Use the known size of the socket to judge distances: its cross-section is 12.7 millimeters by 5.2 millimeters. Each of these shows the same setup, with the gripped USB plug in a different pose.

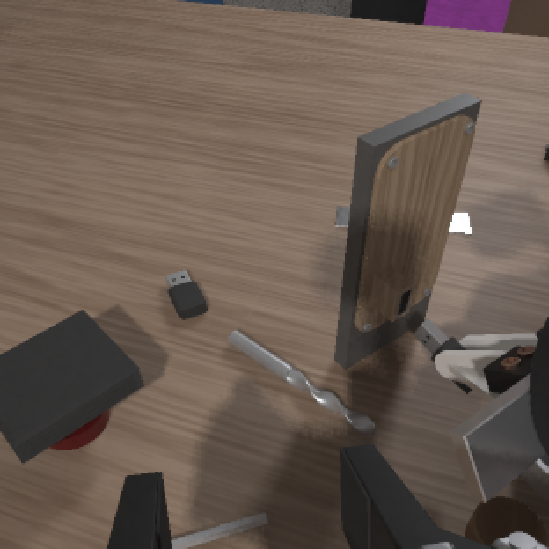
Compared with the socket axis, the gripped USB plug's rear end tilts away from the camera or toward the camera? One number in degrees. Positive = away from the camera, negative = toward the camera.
17
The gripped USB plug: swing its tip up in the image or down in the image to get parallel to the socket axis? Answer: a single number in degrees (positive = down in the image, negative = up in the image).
7
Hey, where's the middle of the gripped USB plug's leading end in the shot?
(420, 326)
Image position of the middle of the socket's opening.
(404, 302)
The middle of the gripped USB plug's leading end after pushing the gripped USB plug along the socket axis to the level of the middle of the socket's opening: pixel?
(402, 311)
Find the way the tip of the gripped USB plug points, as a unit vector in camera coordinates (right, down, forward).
[-0.63, -0.72, 0.29]

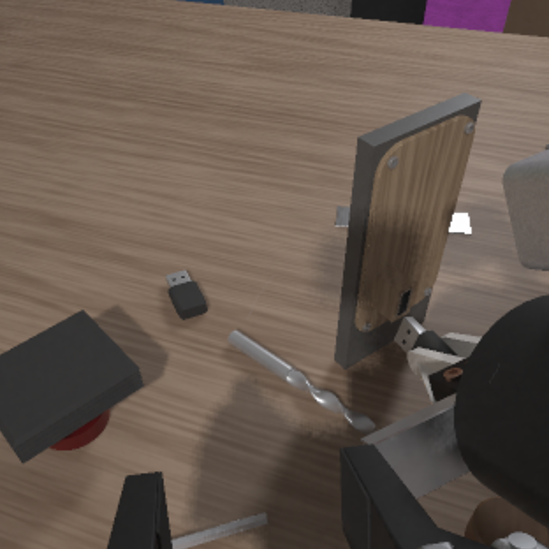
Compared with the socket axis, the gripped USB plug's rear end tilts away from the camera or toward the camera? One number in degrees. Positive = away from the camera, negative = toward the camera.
-10
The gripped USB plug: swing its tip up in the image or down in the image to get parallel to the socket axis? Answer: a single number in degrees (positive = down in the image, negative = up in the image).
6
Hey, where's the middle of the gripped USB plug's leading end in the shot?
(402, 327)
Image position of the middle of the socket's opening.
(404, 302)
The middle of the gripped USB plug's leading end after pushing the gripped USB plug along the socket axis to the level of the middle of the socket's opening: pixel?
(390, 317)
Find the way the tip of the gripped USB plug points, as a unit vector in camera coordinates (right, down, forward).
[-0.40, -0.61, 0.69]

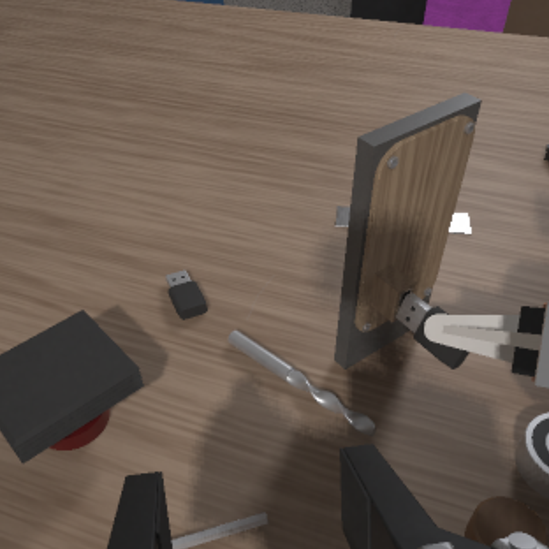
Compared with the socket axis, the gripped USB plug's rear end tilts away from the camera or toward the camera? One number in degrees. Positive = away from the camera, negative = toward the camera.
3
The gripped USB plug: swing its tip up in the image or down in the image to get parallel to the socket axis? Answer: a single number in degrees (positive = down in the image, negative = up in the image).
1
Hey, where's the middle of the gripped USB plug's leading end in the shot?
(403, 304)
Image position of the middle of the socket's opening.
(404, 302)
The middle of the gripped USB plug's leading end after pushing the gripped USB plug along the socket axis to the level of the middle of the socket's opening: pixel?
(400, 302)
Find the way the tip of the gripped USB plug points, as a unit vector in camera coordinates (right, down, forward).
[-0.59, -0.61, 0.52]

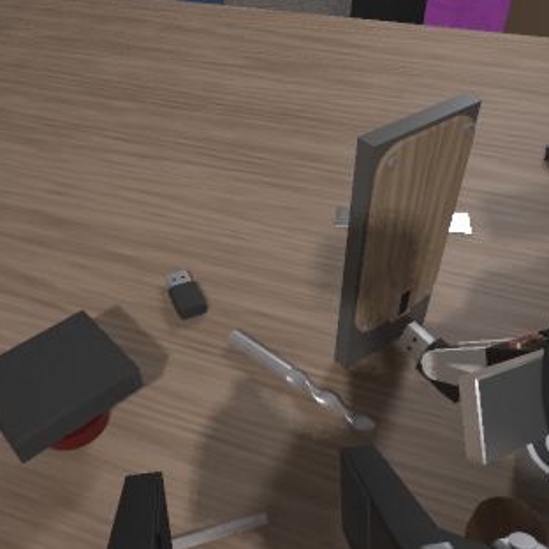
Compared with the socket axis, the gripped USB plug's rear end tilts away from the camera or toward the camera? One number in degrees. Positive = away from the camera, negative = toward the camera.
8
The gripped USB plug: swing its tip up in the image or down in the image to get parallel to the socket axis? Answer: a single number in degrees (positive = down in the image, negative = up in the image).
3
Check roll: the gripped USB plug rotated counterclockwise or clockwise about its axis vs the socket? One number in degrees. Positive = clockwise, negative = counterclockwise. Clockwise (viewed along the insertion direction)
11
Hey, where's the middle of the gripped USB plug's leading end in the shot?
(405, 332)
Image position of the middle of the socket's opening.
(404, 302)
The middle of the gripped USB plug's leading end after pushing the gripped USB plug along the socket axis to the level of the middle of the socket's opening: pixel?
(382, 314)
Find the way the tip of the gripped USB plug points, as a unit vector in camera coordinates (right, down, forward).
[-0.61, -0.66, 0.44]
